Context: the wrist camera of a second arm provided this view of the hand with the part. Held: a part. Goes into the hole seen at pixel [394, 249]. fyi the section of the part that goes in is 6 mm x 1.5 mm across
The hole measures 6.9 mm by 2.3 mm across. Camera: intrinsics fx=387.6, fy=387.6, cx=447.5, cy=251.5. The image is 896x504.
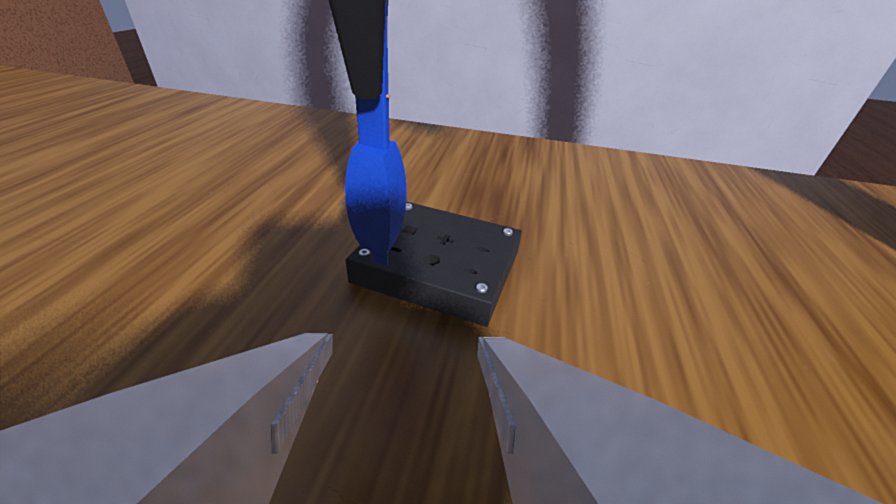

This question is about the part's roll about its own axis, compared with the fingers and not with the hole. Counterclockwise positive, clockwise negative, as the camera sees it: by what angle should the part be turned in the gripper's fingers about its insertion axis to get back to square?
22.5°
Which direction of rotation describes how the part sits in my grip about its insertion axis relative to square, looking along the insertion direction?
Clockwise
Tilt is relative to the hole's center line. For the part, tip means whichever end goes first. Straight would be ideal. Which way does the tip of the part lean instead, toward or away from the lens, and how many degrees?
Away from the lens, 7.9°
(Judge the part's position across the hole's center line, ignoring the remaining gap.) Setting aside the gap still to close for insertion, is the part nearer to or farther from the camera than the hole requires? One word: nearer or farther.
nearer
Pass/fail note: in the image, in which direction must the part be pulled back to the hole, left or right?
Right
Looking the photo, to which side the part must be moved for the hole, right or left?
Right
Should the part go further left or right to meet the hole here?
right
